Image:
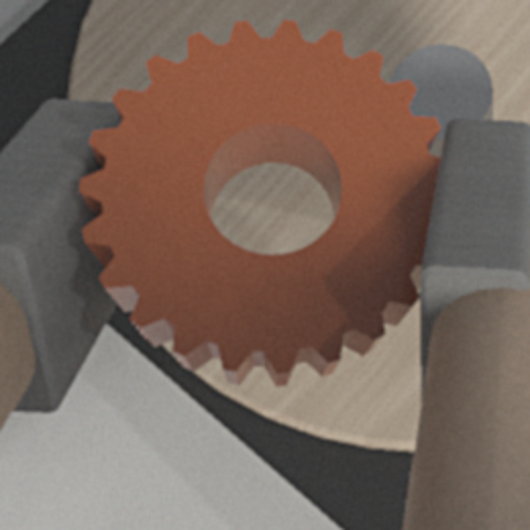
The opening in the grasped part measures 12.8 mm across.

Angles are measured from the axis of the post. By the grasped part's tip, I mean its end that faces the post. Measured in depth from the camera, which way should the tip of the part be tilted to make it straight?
Toward the camera
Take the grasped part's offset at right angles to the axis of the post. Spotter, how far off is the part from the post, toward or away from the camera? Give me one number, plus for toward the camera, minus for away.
+10.6 mm
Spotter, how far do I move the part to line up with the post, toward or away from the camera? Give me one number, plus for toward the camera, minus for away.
-10.6 mm
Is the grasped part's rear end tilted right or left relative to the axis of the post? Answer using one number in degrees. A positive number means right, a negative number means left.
9
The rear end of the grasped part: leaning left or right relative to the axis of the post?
right
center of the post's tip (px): (440, 90)
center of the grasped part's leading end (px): (273, 220)
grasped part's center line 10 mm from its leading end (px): (273, 197)
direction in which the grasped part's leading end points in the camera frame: [-0.20, 0.30, 0.93]
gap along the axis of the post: 3.9 mm
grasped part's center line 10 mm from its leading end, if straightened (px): (253, 188)
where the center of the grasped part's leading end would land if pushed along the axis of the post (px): (280, 232)
